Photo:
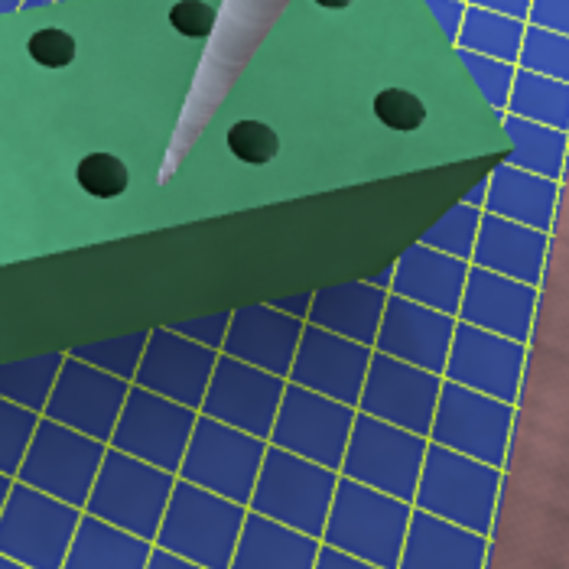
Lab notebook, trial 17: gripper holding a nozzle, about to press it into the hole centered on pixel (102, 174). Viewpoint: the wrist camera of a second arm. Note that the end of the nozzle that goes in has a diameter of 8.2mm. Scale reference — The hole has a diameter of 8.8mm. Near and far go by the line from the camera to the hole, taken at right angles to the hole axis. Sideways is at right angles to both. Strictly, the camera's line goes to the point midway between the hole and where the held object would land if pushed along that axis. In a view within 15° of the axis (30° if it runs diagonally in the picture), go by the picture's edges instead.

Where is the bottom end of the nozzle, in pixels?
(162, 180)
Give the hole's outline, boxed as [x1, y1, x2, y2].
[76, 152, 128, 197]
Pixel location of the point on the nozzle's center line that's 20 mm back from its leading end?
(205, 96)
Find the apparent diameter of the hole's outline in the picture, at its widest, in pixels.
53
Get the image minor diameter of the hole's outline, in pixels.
44
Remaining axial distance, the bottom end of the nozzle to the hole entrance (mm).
21.7 mm
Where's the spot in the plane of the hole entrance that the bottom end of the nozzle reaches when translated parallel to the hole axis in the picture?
(130, 244)
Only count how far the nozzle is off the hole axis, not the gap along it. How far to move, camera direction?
10.2 mm away from the camera.
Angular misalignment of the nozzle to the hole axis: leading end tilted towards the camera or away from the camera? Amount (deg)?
4° towards
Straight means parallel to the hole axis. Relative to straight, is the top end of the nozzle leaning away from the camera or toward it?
It leans 4 degrees away from the camera.
